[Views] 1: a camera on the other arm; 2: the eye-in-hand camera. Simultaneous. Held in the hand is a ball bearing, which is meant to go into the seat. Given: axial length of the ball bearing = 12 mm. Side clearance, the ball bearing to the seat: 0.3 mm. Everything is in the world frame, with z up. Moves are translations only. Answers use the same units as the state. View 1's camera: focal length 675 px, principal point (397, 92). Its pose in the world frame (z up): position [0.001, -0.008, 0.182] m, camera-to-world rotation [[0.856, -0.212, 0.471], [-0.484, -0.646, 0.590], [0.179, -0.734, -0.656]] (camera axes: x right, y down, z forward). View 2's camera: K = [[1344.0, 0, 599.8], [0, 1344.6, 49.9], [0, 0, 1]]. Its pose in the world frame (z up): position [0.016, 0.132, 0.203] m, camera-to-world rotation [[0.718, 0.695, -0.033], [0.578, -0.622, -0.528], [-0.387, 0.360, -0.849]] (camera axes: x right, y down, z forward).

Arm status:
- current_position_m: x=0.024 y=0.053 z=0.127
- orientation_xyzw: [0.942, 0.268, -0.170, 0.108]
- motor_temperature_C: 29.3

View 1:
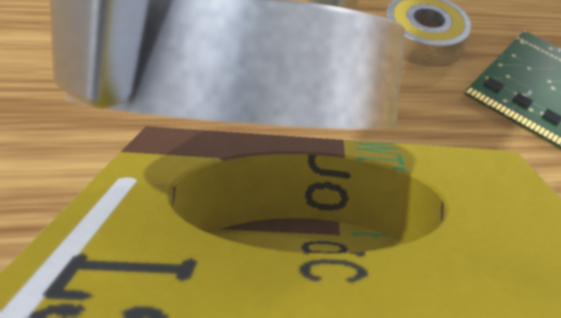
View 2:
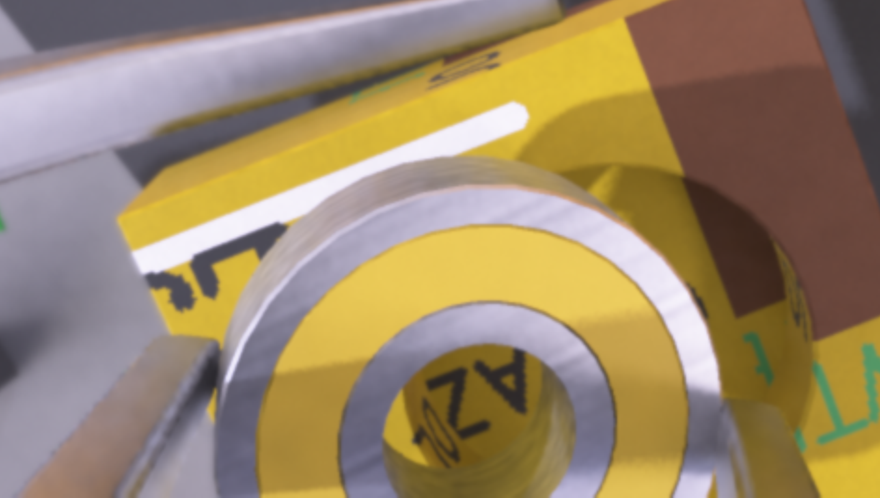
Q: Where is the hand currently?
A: x=0.024 y=0.053 z=0.127
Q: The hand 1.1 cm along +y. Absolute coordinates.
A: x=0.024 y=0.064 z=0.127
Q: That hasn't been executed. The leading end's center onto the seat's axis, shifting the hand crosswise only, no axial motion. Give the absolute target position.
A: x=0.037 y=0.057 z=0.122
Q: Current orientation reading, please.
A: [0.942, 0.268, -0.170, 0.108]
